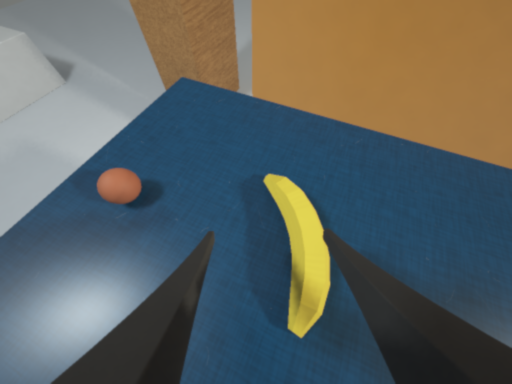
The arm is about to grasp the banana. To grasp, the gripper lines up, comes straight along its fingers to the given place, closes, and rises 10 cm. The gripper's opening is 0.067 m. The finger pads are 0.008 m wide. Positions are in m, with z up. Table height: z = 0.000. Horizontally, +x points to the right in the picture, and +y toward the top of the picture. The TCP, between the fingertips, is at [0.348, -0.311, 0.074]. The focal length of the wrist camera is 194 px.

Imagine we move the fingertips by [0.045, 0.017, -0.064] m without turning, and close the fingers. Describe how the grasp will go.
It's held firmly, and lifts cleanly.
